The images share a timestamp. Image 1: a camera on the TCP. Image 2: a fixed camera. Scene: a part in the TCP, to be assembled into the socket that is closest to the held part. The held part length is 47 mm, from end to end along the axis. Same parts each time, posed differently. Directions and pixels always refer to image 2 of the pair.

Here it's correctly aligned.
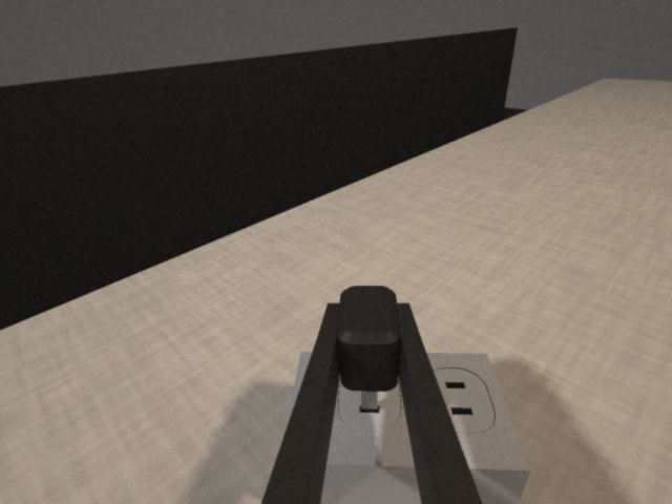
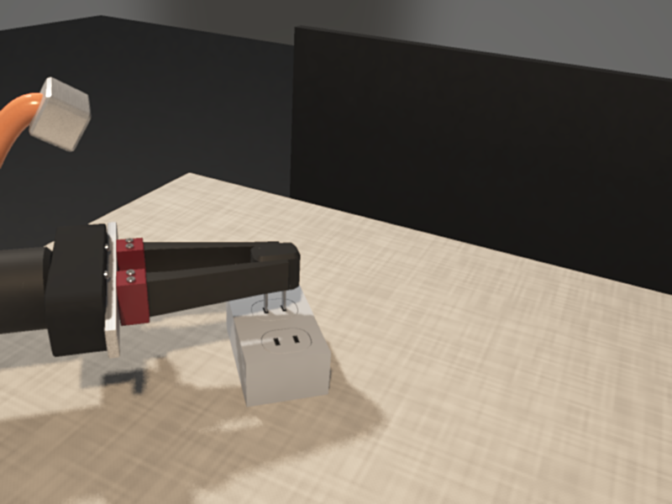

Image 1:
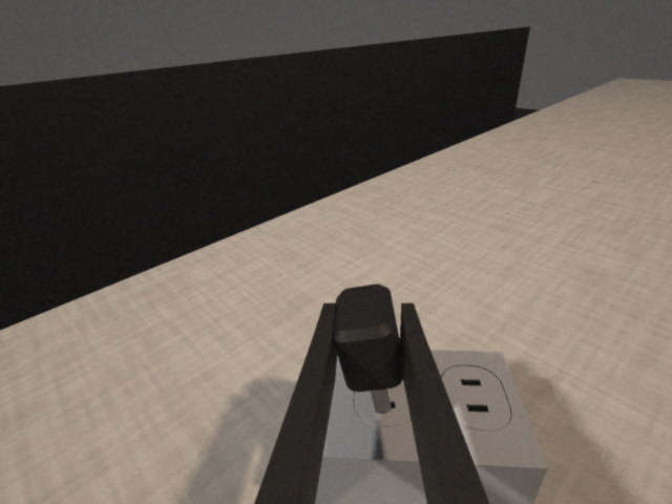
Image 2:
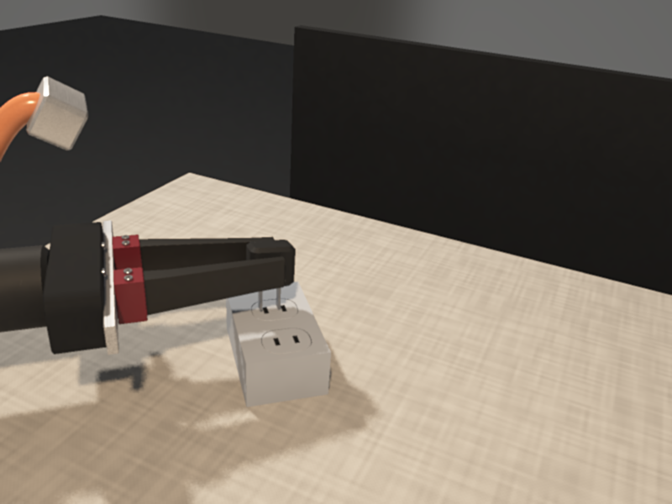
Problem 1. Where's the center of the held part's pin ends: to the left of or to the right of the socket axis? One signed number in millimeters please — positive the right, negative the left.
-3.9
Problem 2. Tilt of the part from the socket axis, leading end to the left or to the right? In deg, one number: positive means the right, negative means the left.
-1.0
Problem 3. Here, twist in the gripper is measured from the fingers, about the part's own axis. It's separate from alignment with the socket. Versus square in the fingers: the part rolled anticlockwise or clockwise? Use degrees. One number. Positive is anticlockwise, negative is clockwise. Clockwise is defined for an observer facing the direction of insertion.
-0.3
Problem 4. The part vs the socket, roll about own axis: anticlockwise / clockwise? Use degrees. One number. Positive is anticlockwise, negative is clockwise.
1.2
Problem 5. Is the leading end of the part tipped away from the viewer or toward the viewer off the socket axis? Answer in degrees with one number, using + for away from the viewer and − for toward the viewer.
-10.3
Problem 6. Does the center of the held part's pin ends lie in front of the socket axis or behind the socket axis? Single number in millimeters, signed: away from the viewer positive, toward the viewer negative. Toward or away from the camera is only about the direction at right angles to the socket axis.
0.0
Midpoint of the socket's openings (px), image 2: (274, 309)
